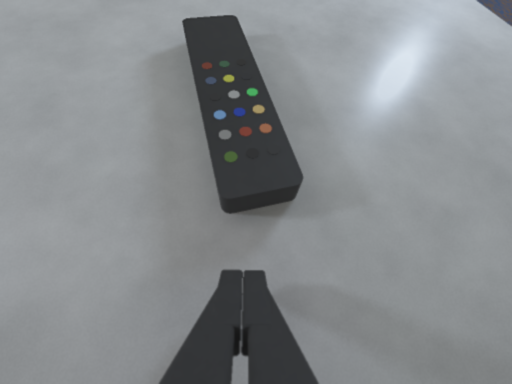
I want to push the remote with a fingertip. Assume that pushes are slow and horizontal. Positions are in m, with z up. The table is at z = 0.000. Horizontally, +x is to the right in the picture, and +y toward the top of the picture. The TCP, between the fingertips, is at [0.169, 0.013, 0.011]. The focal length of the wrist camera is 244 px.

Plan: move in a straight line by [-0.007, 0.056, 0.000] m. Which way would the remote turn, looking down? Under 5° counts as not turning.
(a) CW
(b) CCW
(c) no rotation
c
